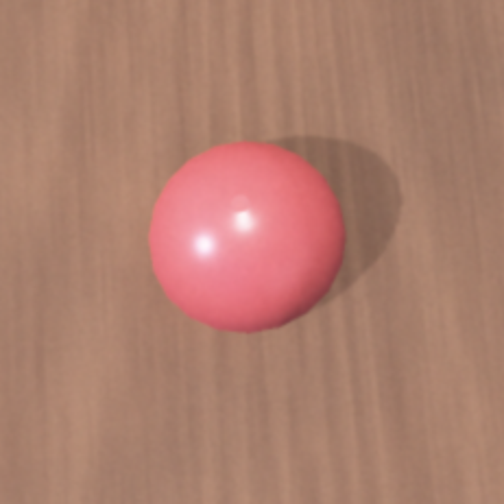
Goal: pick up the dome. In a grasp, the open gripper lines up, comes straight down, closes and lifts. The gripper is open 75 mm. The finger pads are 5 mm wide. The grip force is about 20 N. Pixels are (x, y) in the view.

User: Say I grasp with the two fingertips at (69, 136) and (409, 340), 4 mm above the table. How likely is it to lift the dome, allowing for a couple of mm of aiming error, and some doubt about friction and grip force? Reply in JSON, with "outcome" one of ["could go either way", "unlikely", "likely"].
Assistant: {"outcome": "likely"}
